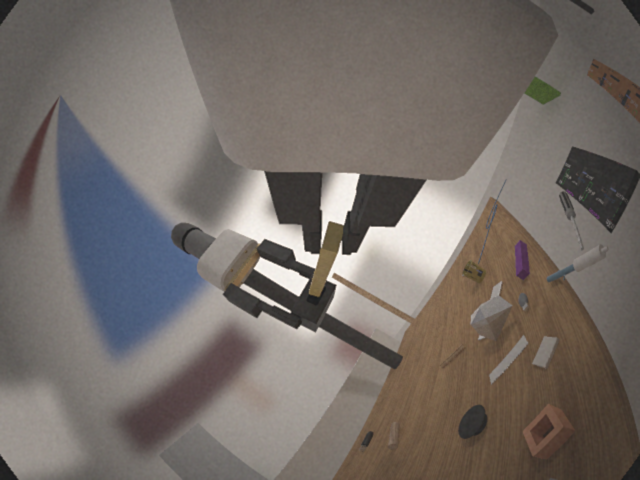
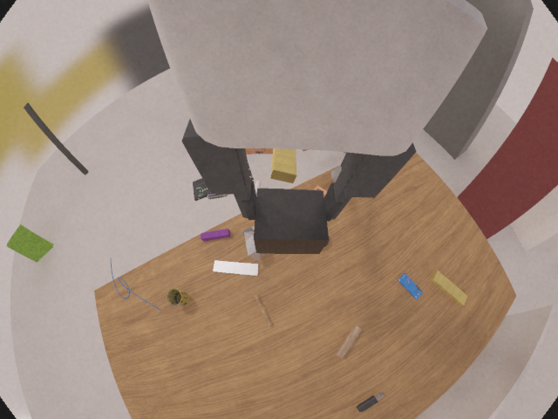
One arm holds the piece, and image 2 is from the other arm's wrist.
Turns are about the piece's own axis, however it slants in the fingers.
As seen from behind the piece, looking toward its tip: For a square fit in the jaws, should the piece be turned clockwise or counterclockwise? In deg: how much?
counterclockwise, 13°
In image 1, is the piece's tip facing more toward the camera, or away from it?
away
